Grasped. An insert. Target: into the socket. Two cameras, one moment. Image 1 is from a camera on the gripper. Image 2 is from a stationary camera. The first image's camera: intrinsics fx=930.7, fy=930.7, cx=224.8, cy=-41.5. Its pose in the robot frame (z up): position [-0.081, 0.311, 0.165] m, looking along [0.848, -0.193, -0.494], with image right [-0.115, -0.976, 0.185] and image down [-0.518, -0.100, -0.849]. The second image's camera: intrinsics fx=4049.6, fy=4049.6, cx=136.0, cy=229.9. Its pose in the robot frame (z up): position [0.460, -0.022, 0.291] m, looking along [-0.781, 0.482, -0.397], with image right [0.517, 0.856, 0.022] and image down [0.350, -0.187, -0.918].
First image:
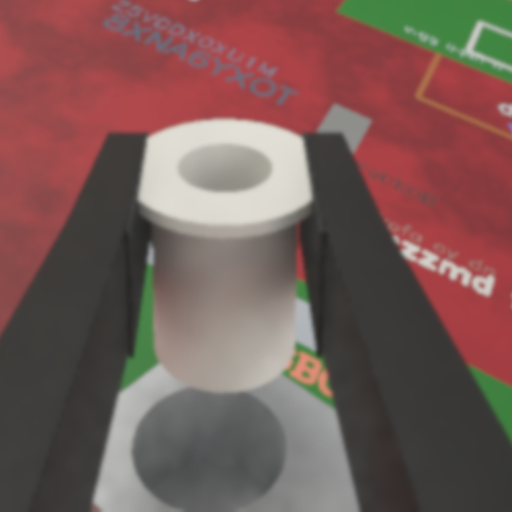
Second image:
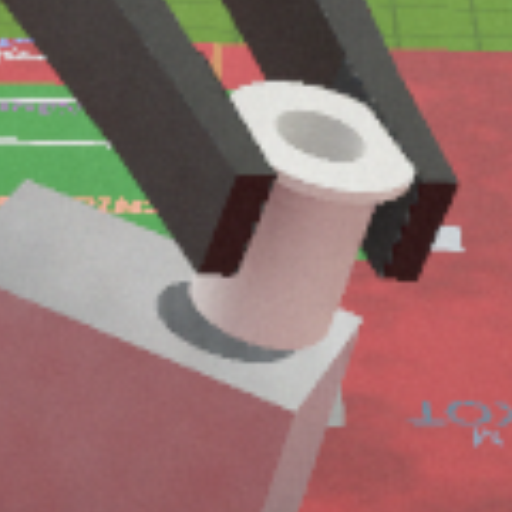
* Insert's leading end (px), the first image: [224, 340]
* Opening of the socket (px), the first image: [209, 444]
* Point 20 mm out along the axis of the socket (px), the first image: [208, 335]
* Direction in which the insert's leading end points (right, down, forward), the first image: [0.00, 0.95, 0.30]
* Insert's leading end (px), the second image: [259, 307]
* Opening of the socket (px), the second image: [227, 321]
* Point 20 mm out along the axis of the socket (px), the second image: [264, 207]
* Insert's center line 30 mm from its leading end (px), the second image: [320, 136]
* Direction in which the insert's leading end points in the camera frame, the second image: [-0.27, 0.83, 0.49]
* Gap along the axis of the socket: 9.3 mm
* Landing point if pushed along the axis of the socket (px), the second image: [242, 360]
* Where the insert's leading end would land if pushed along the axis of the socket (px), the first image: [224, 388]
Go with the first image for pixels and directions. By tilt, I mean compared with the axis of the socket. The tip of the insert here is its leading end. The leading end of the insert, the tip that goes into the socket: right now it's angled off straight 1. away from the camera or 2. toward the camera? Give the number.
2
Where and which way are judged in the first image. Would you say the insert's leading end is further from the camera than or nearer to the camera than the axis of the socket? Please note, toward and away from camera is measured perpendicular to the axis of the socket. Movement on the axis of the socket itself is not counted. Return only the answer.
Further
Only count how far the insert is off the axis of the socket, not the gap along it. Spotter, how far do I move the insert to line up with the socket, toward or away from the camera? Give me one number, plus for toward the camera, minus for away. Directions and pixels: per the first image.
+10.6 mm
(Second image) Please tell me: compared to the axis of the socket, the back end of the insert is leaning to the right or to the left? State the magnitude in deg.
Right, 1 degree
